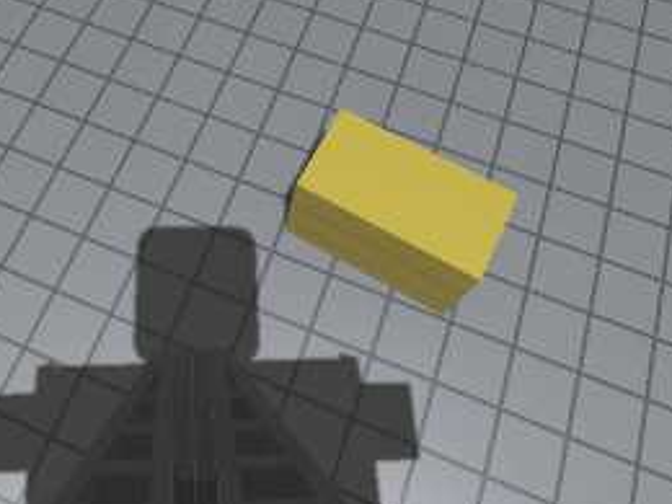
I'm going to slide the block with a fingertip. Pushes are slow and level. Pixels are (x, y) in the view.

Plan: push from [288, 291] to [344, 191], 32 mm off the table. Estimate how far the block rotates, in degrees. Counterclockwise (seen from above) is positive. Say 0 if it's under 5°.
-19
